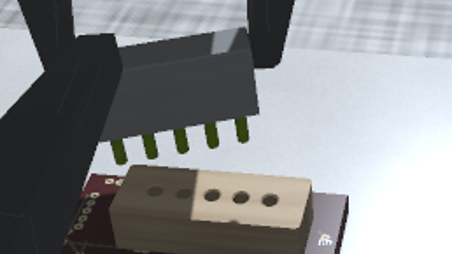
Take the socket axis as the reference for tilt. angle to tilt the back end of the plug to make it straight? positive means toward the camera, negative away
-5.7°

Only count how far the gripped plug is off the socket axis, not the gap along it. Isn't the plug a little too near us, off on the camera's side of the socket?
No

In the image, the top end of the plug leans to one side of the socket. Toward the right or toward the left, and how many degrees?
Toward the left, 2.3°

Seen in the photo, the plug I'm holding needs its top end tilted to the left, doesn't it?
No

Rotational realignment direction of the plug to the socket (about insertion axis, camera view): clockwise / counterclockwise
clockwise

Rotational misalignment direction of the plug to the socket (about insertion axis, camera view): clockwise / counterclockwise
counterclockwise

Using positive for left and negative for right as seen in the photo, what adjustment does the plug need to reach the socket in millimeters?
-4 mm

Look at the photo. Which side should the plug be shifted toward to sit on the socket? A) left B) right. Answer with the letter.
B

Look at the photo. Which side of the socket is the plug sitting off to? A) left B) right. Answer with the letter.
A
